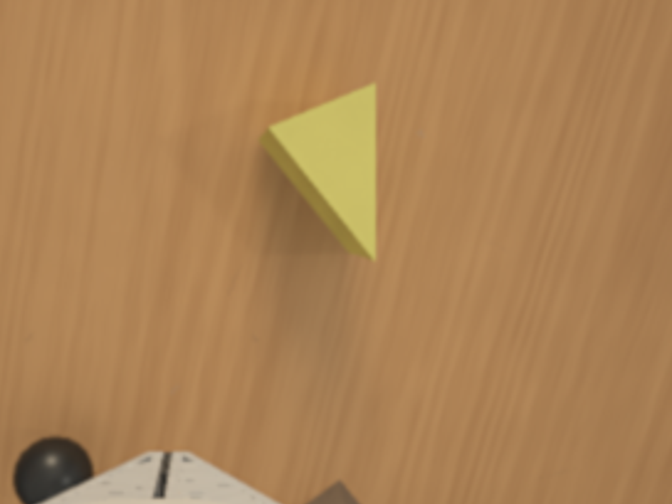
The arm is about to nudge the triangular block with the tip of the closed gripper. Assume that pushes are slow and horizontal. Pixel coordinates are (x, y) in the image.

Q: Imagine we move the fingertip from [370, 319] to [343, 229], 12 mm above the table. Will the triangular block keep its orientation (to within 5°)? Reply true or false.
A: true
